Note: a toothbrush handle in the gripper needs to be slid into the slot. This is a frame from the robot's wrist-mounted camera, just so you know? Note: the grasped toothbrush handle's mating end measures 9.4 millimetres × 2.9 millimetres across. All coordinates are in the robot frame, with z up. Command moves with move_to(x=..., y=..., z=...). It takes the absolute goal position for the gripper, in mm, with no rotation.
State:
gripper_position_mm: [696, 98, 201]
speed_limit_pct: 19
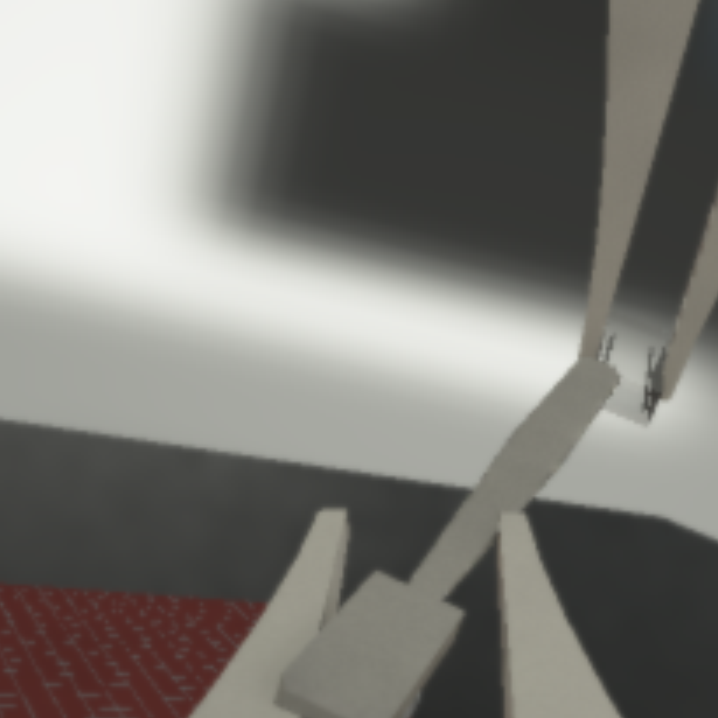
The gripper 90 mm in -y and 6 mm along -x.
move_to(x=690, y=8, z=201)
